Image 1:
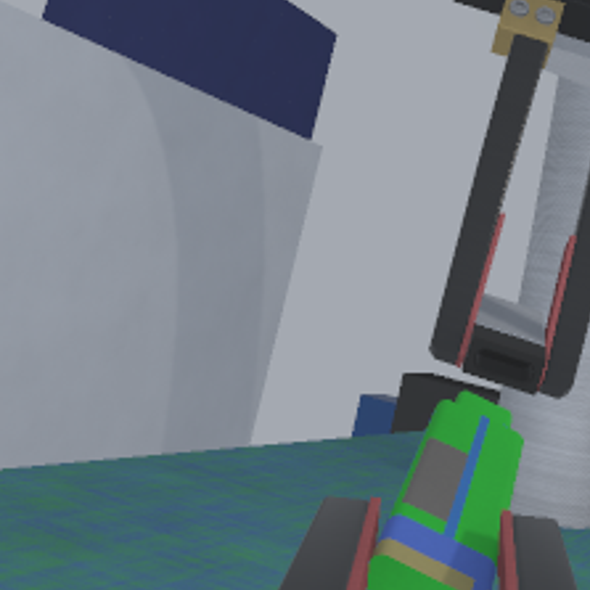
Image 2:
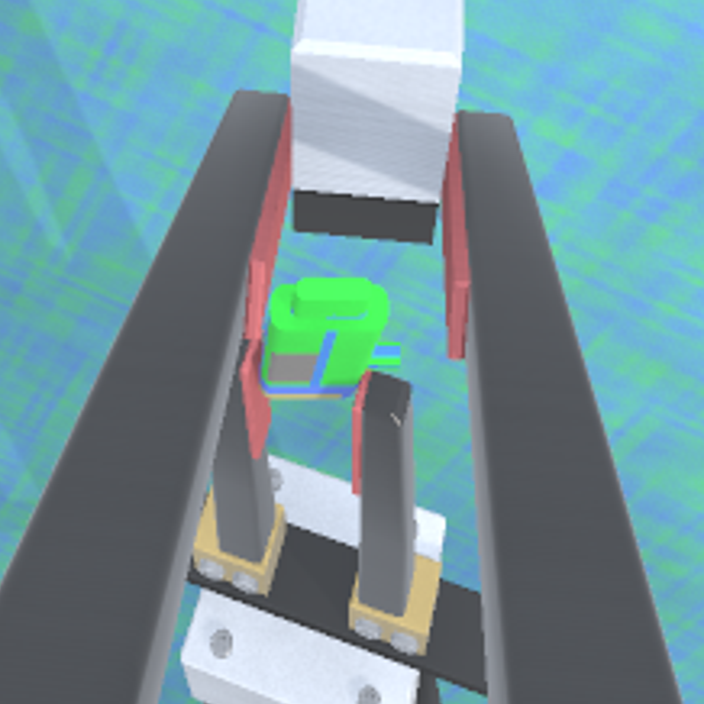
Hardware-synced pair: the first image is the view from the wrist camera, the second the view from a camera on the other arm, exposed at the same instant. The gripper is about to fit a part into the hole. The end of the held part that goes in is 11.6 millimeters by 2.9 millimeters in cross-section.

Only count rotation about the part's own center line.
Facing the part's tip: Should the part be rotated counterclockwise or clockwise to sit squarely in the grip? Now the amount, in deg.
clockwise, 18 deg

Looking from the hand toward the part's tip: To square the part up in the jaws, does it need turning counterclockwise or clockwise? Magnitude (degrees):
counterclockwise, 18 deg

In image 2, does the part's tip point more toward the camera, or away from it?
toward
